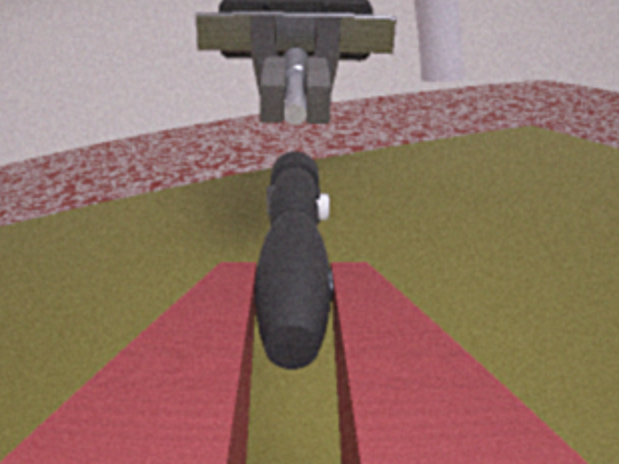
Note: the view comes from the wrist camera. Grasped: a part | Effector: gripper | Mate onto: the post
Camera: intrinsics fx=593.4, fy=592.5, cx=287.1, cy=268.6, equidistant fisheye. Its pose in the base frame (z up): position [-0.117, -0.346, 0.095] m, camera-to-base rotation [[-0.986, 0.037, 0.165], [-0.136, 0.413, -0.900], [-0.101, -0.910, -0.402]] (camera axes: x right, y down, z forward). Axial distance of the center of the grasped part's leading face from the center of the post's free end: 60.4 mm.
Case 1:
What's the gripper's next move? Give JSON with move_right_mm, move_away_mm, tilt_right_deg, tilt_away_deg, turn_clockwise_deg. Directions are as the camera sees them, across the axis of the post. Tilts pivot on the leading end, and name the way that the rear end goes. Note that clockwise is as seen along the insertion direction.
{"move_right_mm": 0.0, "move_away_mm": 0.0, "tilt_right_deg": 0, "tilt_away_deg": 2, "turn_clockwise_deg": 0}
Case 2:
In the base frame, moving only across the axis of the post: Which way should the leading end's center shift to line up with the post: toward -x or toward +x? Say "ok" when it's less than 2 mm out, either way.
ok
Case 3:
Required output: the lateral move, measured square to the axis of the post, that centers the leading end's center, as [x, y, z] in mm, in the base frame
[0.0, 0.0, 0.0]
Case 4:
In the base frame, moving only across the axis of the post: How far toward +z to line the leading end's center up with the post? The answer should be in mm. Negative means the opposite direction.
0.0
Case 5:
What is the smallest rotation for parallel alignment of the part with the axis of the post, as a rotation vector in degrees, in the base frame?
[-2, 0, 0]
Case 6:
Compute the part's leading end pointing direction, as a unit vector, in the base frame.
[0.11, -0.99, 0.08]
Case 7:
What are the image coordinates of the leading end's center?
[295, 173]
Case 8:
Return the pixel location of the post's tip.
[295, 114]
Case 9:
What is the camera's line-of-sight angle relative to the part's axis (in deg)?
19
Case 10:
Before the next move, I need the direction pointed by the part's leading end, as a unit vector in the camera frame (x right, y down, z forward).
[0.02, -0.48, 0.88]
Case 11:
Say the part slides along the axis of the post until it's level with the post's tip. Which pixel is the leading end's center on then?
[295, 114]
